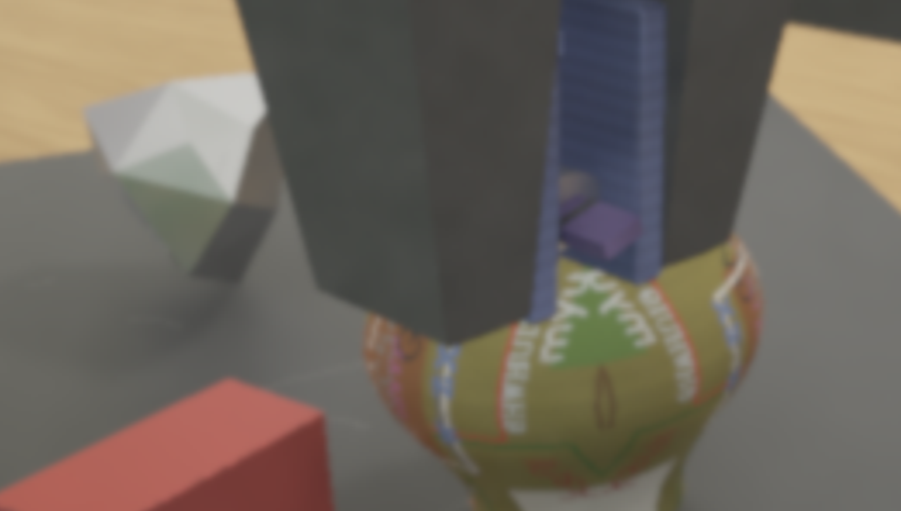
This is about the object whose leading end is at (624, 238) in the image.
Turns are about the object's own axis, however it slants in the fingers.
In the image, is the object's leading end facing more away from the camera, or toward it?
Toward
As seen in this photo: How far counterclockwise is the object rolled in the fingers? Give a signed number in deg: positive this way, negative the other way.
17
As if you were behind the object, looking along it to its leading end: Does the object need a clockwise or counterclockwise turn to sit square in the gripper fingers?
Counterclockwise
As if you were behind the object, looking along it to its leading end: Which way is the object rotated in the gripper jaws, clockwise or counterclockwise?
Clockwise
